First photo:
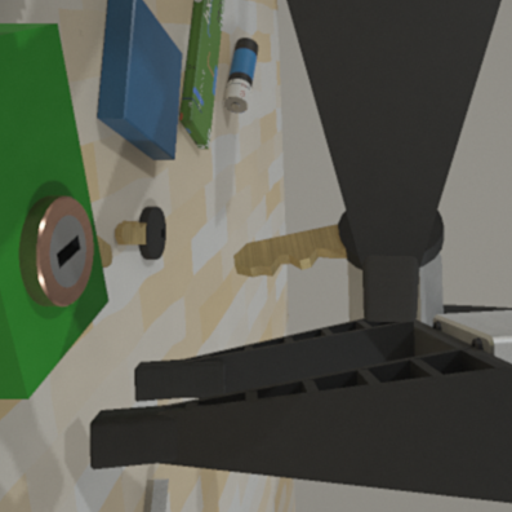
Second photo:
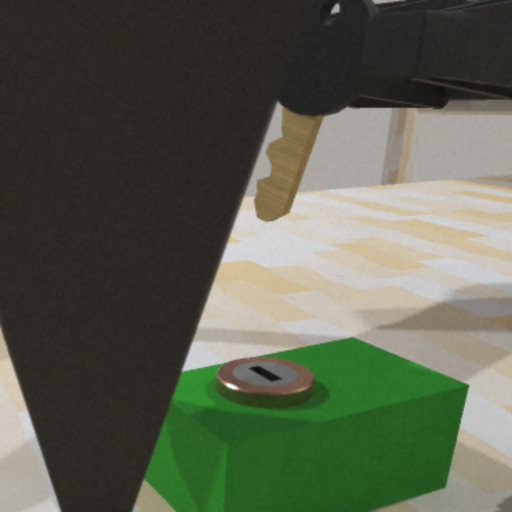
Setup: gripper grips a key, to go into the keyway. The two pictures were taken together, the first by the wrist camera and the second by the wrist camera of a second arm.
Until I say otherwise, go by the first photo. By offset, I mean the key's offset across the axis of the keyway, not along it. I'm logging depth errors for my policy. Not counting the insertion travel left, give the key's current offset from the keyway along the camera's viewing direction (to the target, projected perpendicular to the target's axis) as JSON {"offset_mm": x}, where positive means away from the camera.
{"offset_mm": -2.2}
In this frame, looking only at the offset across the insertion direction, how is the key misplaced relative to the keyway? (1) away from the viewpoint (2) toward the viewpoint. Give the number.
2
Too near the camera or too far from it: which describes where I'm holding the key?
Too near the camera.
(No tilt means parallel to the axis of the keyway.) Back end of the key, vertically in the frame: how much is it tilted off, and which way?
13°, up
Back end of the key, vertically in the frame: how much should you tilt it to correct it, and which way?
13°, down
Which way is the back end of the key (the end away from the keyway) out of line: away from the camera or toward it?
Away from the camera
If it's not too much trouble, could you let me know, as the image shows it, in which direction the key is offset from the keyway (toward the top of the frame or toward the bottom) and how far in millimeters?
Toward the bottom of the frame, 2.3 mm
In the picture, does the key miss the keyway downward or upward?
It misses downward in the picture.
